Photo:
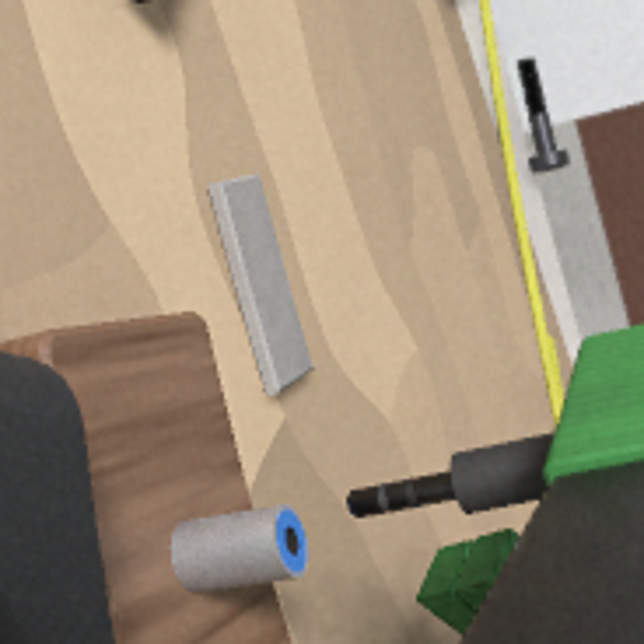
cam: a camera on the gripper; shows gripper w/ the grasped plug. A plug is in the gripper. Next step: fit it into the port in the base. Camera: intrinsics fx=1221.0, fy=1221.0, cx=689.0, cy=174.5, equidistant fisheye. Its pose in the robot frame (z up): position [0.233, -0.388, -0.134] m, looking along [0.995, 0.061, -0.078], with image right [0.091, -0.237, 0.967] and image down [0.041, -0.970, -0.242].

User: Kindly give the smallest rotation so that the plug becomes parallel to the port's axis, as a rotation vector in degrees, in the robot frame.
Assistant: [0, -2, 0]
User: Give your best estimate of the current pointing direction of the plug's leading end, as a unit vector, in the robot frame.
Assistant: [-0.04, 0.00, -1.00]
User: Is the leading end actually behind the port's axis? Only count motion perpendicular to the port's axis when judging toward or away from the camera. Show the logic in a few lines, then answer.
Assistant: Leading end at [350, 504], port at [291, 541]
Gap along the axis ≈ 10.1 mm
Pushed straight in, it lands at [276, 518]
Its miss has a component of 10.1 px toward the viewer
Scale that way ≈ 3.62 px/mm
Offset = 10.1 / 3.62 = 2.8 mm
=> no
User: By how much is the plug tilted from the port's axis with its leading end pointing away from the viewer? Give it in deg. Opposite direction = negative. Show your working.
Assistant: Leading end at [350, 504]
20 mm back along its center line: [510, 473]
If it were straight, that would be at [508, 474]
The difference has a component of 1.8 px away from the viewer
At about 2.39 px/mm, that's 1.8 / 2.39 = 0.8 mm
Its back end leans asin(0.8 / 20) = 2° that way, so its leading end points toward the viewer
=> -2
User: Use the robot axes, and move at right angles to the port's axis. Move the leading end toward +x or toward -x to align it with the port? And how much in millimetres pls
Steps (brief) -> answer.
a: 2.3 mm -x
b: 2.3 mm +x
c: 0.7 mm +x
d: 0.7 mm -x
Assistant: Move toward the bottom of the picture ≈ 3.1 mm, along [-0.16, -0.99, 0.00]
Move away from the viewer ≈ 2.8 mm, along [0.99, -0.16, 0.00]
x: 3.1 × -0.16 + 2.8 × 0.99 = 2.3 mm
=> b
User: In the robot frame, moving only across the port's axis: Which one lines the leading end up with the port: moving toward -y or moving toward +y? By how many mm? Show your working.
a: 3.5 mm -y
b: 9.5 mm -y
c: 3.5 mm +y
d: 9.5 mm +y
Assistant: Move toward the bottom of the picture ≈ 3.1 mm, along [-0.16, -0.99, 0.00]
Move away from the viewer ≈ 2.8 mm, along [0.99, -0.16, 0.00]
y: 3.1 × -0.99 + 2.8 × -0.16 = -3.5 mm
=> a
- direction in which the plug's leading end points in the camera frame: [-0.97, 0.24, 0.04]
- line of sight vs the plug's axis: 69°
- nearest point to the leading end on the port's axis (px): [365, 528]
